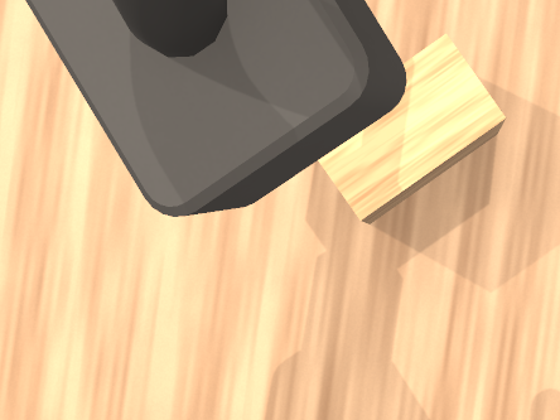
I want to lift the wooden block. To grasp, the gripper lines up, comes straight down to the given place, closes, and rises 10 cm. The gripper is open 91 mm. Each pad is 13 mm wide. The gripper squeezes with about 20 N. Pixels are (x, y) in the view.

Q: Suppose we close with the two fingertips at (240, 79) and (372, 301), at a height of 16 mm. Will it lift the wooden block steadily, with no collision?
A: No.
